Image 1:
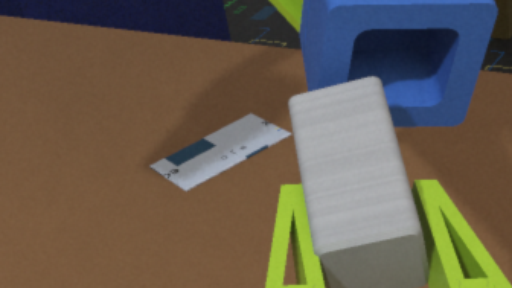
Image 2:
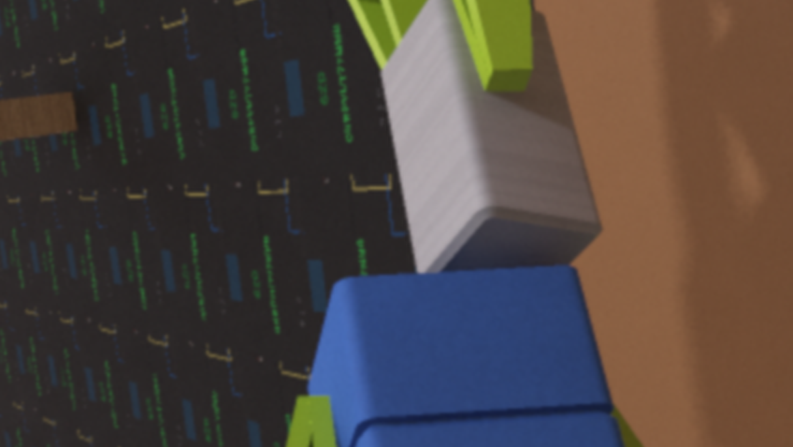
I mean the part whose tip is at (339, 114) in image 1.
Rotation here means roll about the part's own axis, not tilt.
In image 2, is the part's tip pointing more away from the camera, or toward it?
Toward

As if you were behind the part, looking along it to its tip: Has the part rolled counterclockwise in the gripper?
Yes
